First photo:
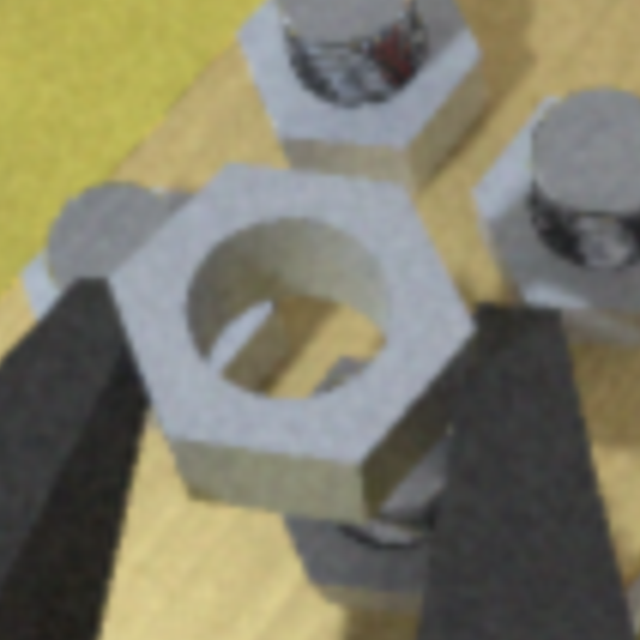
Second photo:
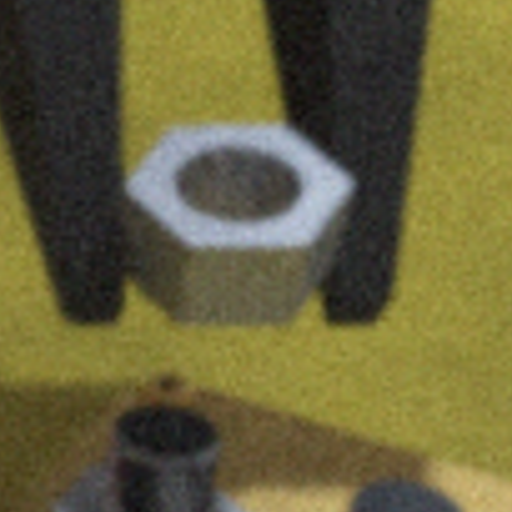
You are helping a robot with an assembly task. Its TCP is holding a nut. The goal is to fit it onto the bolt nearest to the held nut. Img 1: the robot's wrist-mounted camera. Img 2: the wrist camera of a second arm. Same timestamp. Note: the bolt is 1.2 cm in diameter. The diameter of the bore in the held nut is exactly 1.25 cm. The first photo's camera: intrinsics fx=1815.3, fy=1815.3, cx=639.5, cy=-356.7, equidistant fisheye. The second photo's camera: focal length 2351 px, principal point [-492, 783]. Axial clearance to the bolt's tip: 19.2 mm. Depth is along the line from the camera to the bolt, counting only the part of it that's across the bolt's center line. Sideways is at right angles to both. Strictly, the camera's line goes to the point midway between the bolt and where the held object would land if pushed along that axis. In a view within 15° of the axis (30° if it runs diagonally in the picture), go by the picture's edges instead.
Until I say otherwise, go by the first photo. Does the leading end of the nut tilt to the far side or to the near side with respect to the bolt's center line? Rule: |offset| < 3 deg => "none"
Near side
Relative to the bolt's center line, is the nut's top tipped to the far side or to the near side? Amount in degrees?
6 deg to the far side
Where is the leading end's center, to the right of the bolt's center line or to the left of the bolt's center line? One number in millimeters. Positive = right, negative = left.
-2.9
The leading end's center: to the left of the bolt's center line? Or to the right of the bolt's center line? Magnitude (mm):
2.9 mm left
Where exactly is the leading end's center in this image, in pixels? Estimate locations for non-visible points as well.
[301, 379]
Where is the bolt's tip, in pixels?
[378, 440]
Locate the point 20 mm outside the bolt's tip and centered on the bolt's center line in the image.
[342, 361]
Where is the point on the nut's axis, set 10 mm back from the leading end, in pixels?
[289, 307]
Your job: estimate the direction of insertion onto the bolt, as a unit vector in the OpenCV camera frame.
[-0.01, 0.64, 0.77]
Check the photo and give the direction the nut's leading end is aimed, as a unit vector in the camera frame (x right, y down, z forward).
[-0.08, 0.75, 0.65]
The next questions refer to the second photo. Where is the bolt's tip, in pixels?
[167, 431]
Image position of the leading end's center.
[222, 266]
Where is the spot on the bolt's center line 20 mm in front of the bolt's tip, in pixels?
[200, 265]
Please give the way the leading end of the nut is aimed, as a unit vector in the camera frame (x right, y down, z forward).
[0.09, 0.63, 0.77]
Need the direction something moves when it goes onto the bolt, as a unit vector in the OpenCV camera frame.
[0.02, 0.75, 0.67]
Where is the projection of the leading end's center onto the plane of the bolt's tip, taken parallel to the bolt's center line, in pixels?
[190, 425]
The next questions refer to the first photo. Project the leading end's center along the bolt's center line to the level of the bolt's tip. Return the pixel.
[341, 454]
